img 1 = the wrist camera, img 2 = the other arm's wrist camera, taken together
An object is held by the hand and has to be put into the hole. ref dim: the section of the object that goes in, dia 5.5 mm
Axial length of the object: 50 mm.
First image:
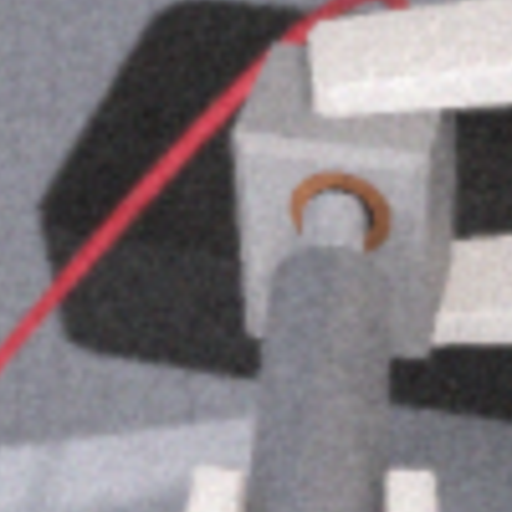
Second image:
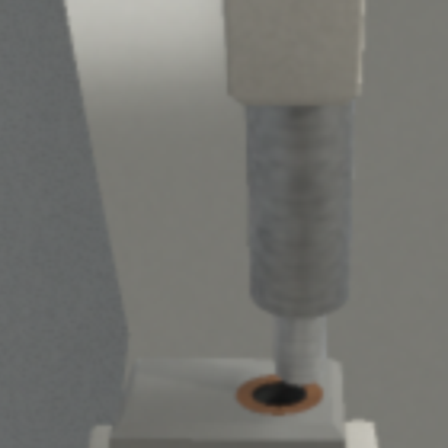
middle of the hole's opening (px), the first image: (340, 214)
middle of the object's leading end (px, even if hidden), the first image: (334, 211)
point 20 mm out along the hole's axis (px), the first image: (286, 364)
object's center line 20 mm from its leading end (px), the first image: (325, 366)
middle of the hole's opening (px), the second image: (279, 394)
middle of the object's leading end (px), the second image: (299, 375)
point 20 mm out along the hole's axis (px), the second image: (276, 221)
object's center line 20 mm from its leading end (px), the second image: (299, 214)
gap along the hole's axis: 2 mm
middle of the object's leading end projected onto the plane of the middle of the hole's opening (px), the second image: (300, 394)
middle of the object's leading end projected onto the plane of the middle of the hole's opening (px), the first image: (340, 194)

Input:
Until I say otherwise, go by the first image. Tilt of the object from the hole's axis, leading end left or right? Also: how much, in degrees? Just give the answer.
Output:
10° left

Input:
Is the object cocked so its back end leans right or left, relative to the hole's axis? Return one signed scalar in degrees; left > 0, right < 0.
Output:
-10

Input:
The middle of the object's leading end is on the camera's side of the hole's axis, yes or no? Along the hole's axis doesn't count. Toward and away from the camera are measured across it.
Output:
yes

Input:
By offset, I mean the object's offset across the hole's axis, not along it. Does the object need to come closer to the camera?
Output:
No.

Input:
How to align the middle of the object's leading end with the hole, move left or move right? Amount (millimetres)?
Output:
1 mm right

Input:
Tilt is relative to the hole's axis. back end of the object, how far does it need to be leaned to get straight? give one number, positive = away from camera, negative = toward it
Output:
+4°
